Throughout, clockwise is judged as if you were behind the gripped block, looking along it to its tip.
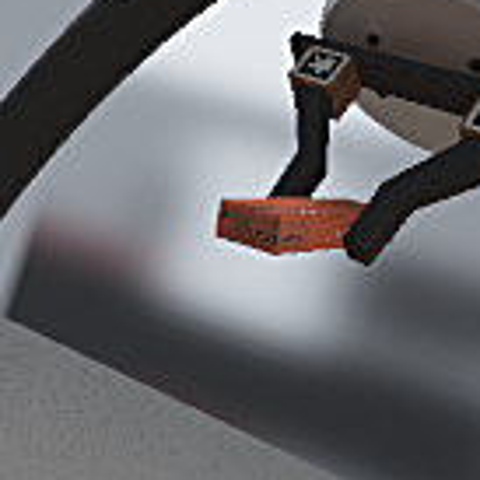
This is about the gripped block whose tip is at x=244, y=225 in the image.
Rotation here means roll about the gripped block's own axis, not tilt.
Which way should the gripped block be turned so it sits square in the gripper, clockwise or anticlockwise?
anticlockwise

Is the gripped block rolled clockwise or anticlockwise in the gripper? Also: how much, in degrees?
9° clockwise
